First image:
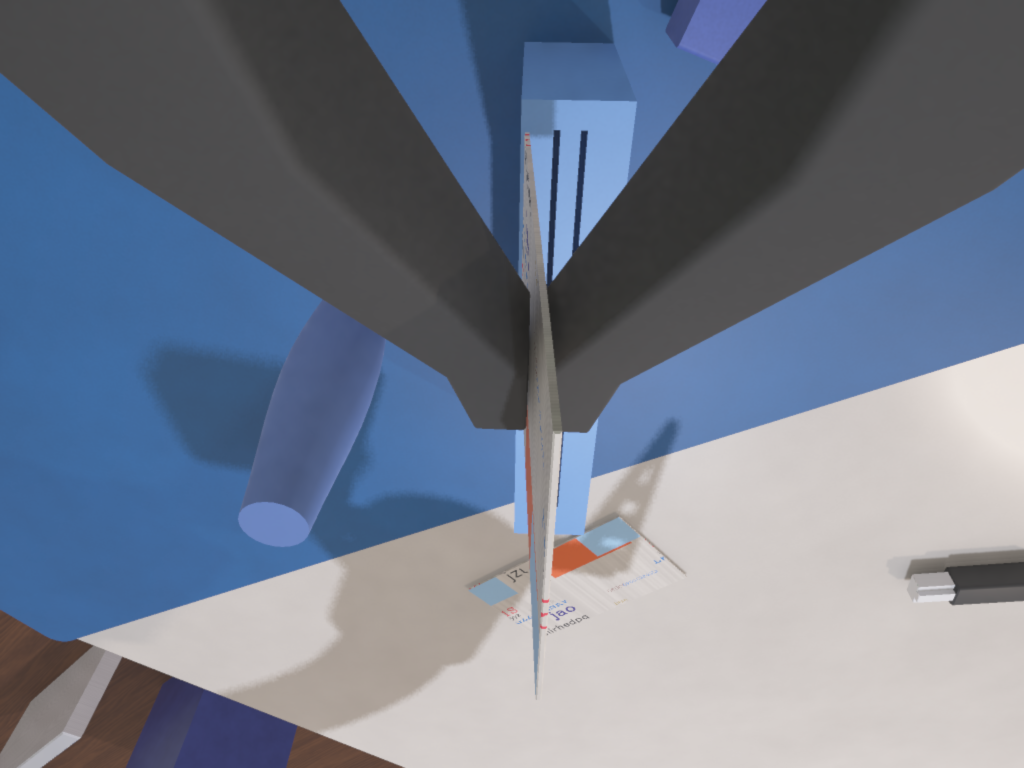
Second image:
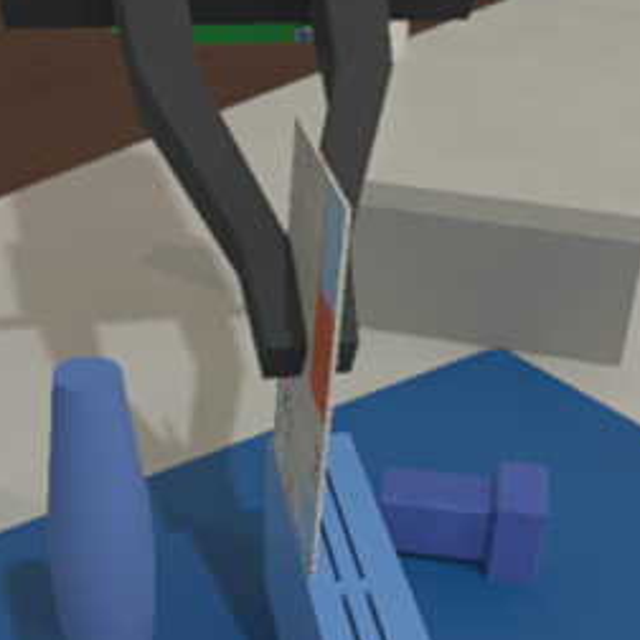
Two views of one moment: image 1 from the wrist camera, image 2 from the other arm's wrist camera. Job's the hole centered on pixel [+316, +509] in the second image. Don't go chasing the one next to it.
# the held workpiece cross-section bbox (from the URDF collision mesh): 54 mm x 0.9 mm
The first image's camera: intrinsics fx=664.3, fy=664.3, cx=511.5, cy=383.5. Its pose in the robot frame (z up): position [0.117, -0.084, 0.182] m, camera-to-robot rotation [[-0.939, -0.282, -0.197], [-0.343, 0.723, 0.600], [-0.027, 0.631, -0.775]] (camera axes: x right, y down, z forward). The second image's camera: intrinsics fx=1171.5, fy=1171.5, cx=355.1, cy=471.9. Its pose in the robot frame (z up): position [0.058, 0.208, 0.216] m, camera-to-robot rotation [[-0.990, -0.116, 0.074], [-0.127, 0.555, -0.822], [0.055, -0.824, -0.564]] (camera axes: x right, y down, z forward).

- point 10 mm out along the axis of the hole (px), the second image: (317, 475)
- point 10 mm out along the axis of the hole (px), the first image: (551, 276)
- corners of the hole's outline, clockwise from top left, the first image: (553, 134), (560, 134), (548, 348), (543, 348)
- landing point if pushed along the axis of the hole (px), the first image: (524, 252)
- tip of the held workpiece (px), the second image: (292, 506)
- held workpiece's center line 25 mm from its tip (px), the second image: (299, 418)
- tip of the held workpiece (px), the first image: (524, 255)

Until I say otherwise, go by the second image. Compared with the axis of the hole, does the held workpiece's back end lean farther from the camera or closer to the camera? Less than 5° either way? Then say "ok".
ok

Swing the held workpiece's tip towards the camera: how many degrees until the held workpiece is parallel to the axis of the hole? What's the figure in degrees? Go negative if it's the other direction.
-1
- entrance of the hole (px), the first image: (550, 253)
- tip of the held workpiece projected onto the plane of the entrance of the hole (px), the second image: (292, 511)

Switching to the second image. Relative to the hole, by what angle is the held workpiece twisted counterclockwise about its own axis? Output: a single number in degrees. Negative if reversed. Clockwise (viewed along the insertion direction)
0
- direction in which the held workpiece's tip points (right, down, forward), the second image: [-0.10, 0.83, 0.55]
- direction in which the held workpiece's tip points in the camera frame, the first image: [-0.02, -0.63, 0.78]

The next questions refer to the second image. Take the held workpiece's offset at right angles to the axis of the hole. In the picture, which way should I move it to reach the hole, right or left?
right

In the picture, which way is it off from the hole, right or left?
left

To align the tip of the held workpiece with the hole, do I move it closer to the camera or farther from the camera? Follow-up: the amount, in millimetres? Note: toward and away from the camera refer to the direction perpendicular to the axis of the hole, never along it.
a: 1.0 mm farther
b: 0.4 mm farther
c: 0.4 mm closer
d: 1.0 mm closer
a

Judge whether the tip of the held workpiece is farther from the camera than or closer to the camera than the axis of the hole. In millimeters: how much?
1.0 mm closer

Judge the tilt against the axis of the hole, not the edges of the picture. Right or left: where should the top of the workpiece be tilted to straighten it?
left

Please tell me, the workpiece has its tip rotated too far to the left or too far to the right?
Too far to the left.
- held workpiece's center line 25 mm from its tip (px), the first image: (528, 317)

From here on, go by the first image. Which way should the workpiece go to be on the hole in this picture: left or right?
right

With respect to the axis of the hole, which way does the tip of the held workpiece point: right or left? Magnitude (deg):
2° left

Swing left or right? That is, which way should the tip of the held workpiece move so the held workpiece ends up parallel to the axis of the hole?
right
